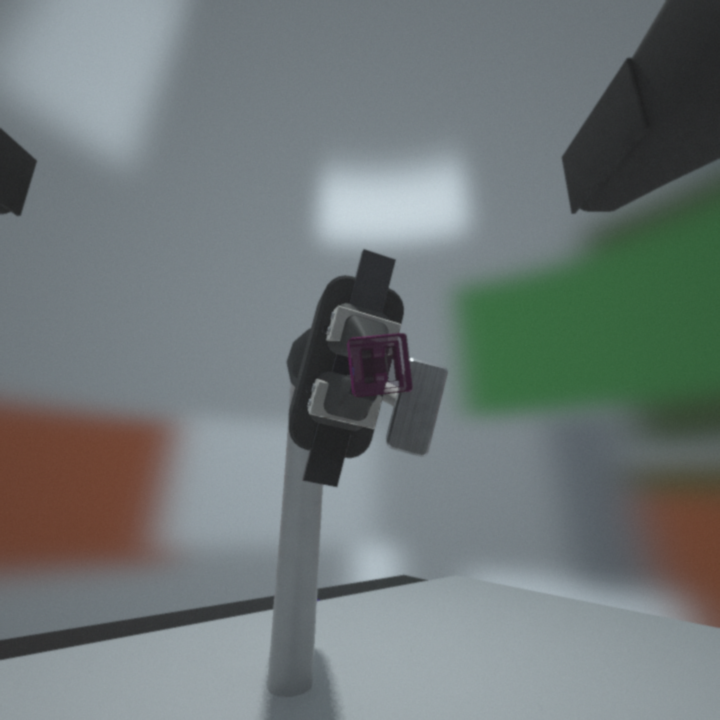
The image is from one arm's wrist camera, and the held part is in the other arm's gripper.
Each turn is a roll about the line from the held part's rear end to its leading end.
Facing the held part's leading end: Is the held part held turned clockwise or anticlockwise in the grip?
anticlockwise
